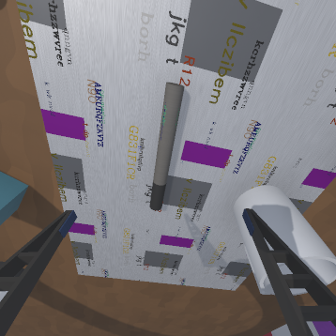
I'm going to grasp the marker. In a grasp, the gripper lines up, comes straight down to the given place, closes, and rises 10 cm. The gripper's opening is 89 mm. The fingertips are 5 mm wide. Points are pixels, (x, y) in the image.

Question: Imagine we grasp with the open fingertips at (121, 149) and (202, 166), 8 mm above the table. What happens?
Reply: It's held firmly, and lifts cleanly.
